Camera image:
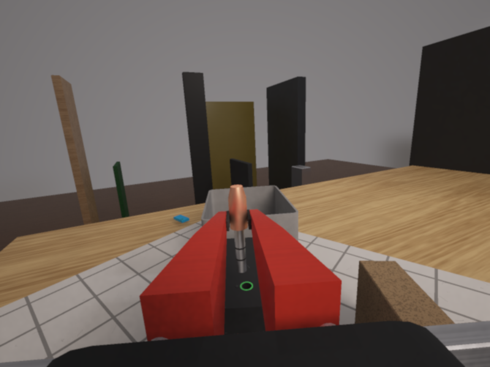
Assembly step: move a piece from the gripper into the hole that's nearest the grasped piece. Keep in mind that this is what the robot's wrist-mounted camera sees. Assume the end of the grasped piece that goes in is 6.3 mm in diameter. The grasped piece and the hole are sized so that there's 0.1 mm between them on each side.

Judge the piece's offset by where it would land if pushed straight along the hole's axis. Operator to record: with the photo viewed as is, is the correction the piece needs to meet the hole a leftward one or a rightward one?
Rightward
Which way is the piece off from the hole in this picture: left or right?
left
